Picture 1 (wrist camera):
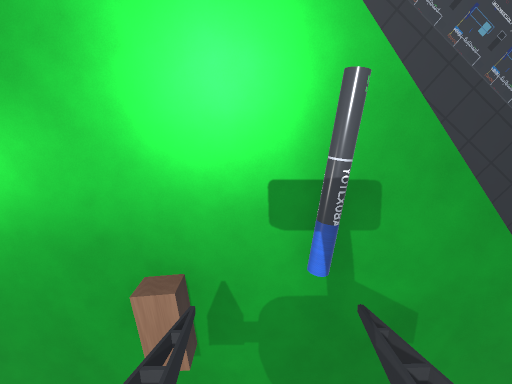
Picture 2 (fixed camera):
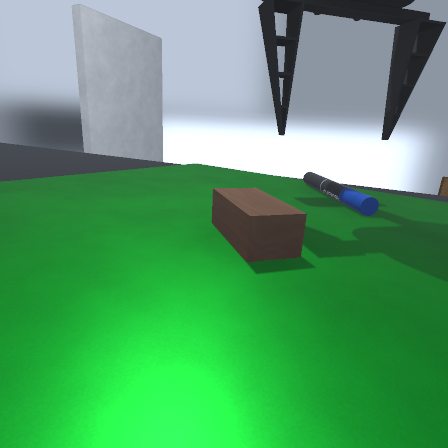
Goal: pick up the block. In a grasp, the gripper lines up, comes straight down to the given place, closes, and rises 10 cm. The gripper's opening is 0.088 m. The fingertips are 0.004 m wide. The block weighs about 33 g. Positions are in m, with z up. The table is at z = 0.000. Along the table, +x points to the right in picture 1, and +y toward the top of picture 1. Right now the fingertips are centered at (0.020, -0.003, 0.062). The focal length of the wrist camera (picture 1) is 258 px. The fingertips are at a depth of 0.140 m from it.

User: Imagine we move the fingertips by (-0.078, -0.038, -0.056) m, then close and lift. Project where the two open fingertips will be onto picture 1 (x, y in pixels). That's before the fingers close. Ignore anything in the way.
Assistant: (116, 301) and (226, 300)

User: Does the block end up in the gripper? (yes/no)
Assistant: yes

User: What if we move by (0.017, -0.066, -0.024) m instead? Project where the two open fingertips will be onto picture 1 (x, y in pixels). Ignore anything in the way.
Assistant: (233, 366) and (360, 365)

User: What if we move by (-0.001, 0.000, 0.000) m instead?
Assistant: (194, 309) and (356, 307)

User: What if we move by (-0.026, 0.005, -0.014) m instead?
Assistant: (155, 285) and (304, 284)

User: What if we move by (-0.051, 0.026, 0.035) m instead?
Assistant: (39, 314) and (265, 311)
